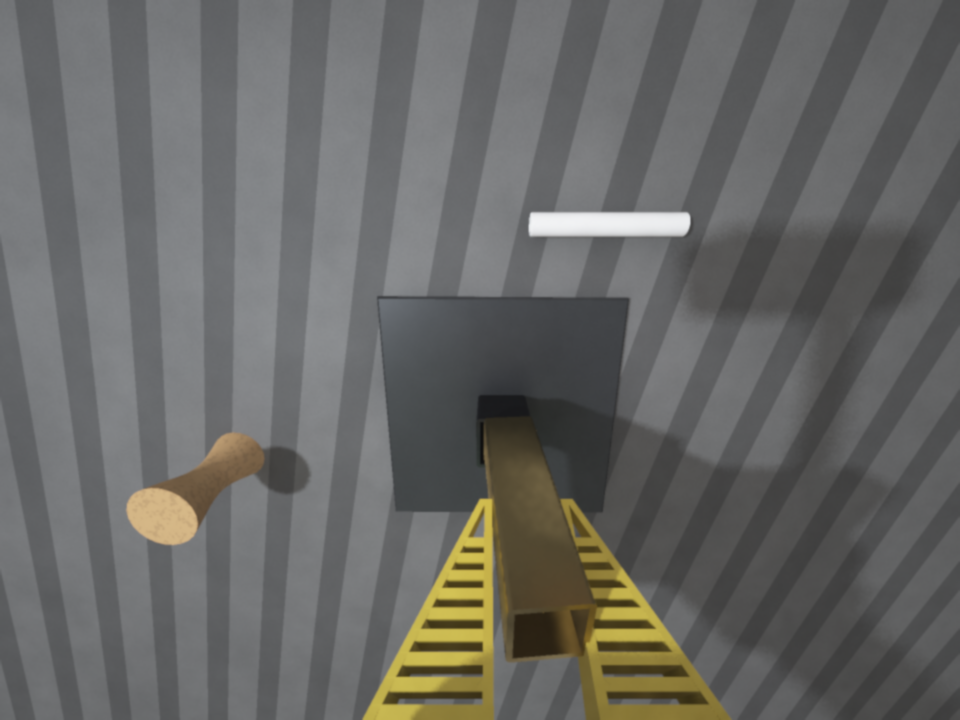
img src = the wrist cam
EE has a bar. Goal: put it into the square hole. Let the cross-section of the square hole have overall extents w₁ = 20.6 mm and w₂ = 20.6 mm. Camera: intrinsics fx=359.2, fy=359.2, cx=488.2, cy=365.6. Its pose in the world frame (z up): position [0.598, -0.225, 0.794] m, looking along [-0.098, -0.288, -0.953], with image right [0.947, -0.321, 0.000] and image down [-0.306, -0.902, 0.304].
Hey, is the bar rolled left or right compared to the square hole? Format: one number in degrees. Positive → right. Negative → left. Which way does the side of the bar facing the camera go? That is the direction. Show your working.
Across its tip, its midline runs from x=484, y=438 to x=531, y=436
Matched to the square hole, that would run from x=484, y=438 to x=531, y=436
So it's rolled about 0°
So: 0

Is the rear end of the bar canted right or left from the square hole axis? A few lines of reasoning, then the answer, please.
Tip at x=507, y=437
50 mm back along its center line: x=529, y=537
If it were straight, that would be at x=516, y=522
The difference has a component of 11.3 px right
At about 3.42 px/mm, that's 11.3 / 3.42 = 3.3 mm
Its rear end leans asin(3.3 / 50) = 4° that way, so its tip points left
So: right

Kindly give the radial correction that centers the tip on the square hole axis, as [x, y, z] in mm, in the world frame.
[-3.0, -3.9, 0.0]

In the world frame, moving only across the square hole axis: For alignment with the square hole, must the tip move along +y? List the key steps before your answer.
Move right ≈ -2.1 mm, along [0.97, -0.23, 0.00]
Move to the far side ≈ 4.5 mm, along [-0.23, -0.97, 0.00]
y: -2.1 × -0.23 + 4.5 × -0.97 = -3.9 mm
So: no

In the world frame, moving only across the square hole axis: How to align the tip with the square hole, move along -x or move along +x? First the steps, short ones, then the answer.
Move right ≈ -2.1 mm, along [0.97, -0.23, 0.00]
Move to the far side ≈ 4.5 mm, along [-0.23, -0.97, 0.00]
x: -2.1 × 0.97 + 4.5 × -0.23 = -3.1 mm
So: -x

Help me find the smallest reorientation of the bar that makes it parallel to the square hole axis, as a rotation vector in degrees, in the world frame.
[-8, -2, 0]

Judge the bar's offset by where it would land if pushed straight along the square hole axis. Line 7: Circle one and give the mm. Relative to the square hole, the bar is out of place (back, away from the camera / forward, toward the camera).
Forward, toward the camera, 4.5 mm

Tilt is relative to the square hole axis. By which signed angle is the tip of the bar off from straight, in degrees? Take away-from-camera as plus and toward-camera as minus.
-7°

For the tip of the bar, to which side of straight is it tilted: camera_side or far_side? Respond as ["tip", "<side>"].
["tip", "camera_side"]

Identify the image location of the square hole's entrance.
x=503, y=443

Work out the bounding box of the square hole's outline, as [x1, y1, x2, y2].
[479, 422, 528, 464]

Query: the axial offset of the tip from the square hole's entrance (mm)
2.7 mm

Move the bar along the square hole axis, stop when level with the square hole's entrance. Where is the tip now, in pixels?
x=507, y=434

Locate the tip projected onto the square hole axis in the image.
x=503, y=447
